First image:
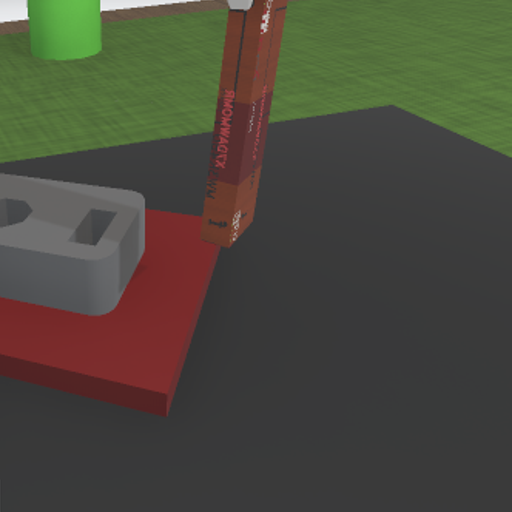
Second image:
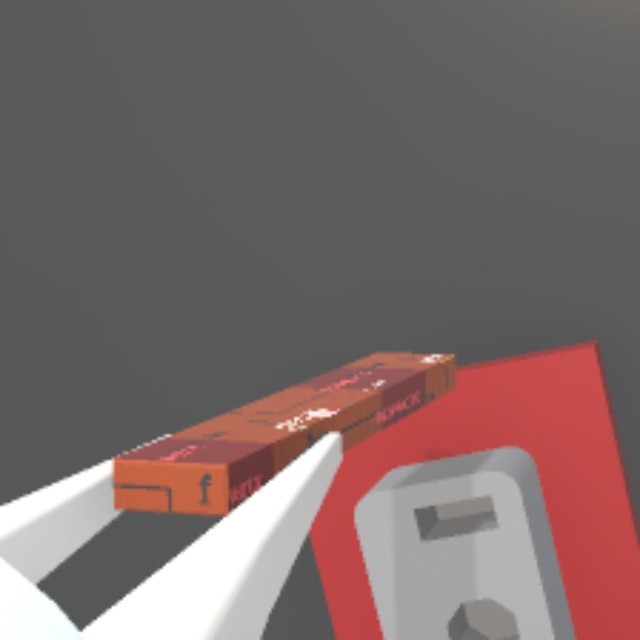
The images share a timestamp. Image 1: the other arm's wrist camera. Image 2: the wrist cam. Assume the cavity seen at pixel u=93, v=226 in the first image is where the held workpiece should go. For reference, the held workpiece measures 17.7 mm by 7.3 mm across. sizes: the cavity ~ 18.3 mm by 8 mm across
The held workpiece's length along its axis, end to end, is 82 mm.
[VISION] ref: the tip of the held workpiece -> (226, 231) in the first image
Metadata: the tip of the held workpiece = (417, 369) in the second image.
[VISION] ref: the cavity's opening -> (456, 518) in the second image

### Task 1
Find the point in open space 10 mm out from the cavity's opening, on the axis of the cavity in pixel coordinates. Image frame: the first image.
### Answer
(91, 194)

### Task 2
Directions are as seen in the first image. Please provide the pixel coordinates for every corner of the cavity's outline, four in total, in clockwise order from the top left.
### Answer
(91, 208), (117, 212), (95, 245), (67, 241)

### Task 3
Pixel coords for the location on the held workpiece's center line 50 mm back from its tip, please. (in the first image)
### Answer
(256, 27)

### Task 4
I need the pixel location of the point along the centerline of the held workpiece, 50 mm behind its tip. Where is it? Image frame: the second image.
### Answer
(292, 429)

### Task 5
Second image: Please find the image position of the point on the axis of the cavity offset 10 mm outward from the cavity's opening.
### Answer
(443, 536)

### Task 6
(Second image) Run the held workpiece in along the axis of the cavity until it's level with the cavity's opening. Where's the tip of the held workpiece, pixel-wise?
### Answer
(425, 364)

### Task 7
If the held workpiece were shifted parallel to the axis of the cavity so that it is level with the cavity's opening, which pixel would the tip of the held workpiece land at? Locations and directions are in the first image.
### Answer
(225, 249)

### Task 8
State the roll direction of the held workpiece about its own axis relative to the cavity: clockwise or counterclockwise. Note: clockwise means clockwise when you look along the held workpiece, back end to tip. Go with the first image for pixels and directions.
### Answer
Clockwise

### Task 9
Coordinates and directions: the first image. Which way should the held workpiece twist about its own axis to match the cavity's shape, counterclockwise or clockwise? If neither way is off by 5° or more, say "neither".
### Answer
Counterclockwise

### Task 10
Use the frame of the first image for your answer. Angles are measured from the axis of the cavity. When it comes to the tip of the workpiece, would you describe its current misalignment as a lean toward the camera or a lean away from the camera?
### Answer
Toward

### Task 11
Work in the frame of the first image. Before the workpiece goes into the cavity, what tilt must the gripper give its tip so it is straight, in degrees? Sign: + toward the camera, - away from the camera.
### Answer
-4.8°

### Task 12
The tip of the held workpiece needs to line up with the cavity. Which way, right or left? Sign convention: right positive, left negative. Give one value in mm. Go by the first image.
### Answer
-34.8

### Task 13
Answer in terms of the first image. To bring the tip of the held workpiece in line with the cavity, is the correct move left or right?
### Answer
Left

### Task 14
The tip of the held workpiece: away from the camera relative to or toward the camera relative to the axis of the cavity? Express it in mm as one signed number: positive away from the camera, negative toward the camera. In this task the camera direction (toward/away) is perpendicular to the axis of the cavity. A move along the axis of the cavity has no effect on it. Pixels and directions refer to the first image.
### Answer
-10.4

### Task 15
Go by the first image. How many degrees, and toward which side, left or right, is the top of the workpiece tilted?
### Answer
4.5 degrees, right

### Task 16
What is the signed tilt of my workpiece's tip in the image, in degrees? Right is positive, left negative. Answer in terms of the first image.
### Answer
-4.5°
